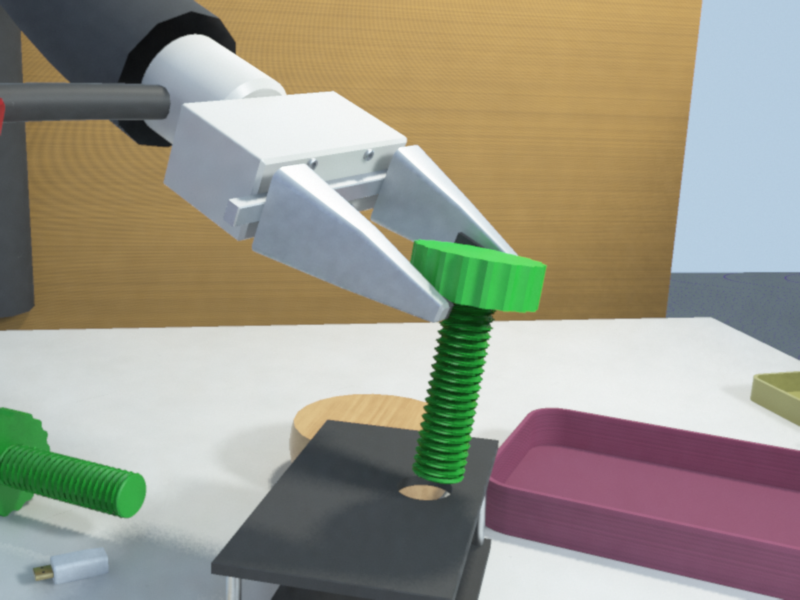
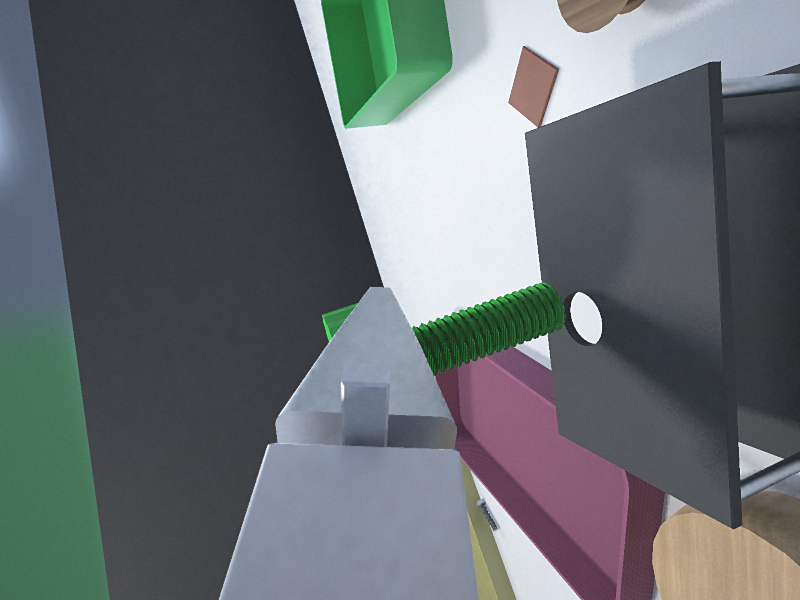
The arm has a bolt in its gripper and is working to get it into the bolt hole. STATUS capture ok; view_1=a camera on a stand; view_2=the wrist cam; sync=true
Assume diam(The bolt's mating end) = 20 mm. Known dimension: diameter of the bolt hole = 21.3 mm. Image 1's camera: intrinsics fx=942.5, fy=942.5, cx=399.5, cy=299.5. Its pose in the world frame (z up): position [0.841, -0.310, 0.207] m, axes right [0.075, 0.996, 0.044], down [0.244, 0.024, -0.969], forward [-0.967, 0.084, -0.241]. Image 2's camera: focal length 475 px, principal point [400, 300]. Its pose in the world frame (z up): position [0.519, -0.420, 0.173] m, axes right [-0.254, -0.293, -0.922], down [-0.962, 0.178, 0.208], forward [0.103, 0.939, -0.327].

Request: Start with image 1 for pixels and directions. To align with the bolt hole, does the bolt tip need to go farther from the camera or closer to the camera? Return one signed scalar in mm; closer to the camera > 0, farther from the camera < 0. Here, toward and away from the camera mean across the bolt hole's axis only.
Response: -7.4
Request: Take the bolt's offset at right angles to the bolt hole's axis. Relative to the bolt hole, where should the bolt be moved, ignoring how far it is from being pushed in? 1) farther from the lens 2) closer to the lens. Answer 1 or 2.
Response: 1
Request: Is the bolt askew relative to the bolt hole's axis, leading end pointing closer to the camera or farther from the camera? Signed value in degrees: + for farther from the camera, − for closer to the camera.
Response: -6
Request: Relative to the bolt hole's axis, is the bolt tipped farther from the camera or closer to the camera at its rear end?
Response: Farther
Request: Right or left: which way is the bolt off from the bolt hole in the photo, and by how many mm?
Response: Right, 4.4 mm
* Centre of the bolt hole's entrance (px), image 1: [424, 487]
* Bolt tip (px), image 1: [437, 474]
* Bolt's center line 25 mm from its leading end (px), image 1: [449, 409]
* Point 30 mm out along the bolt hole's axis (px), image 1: [428, 413]
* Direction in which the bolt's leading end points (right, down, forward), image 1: [-0.18, 0.97, 0.15]
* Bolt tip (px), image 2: [550, 305]
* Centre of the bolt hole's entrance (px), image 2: [581, 319]
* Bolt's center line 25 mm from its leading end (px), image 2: [492, 326]
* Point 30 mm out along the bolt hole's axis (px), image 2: [515, 337]
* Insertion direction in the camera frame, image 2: [0.92, -0.21, 0.33]
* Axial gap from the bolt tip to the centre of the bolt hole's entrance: 8.9 mm
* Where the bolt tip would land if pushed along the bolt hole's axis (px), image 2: [569, 300]
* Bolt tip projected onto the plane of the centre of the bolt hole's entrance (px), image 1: [436, 496]
